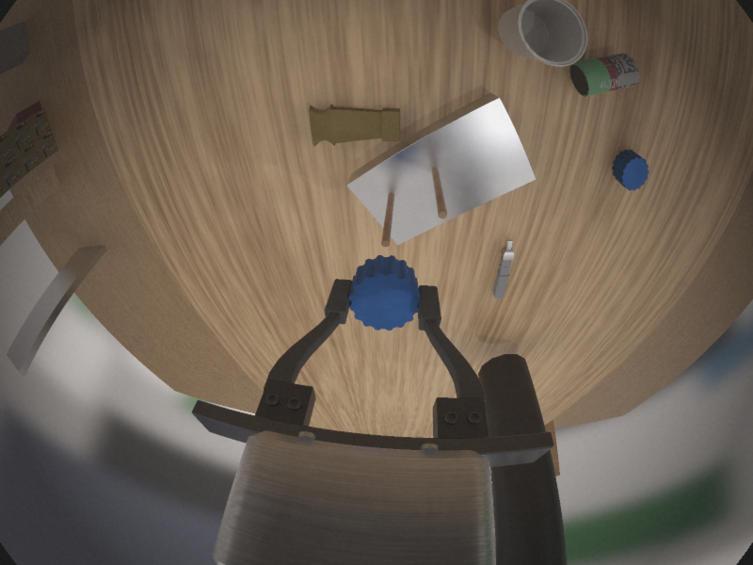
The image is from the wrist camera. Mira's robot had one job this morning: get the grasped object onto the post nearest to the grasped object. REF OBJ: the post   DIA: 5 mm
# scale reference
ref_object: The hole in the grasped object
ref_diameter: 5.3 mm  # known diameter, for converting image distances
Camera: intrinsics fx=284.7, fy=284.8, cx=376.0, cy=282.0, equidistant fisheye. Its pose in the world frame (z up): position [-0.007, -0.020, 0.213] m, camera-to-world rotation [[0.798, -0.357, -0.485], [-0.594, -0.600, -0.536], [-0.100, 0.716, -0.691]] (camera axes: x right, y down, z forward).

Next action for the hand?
Tilt the grasped object's back end 3 degrees to the left and 14 degrees further from the camera, pivoting on its leading end. Move the grasped object 2 mm to the left and 2 mm nearer to the camera. Then push it straight on.
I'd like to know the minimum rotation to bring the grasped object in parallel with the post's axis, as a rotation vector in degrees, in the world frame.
[9, -11, 0]
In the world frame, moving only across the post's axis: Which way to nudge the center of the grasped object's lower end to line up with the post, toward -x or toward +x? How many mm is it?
0 mm
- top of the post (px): x=385, y=244
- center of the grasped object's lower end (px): x=384, y=283
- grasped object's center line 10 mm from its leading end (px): x=384, y=294
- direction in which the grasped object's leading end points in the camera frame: [0.04, -0.53, 0.84]
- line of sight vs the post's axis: 38 degrees
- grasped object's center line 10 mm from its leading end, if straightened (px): x=383, y=298
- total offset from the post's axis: 3 mm
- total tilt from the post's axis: 14 degrees
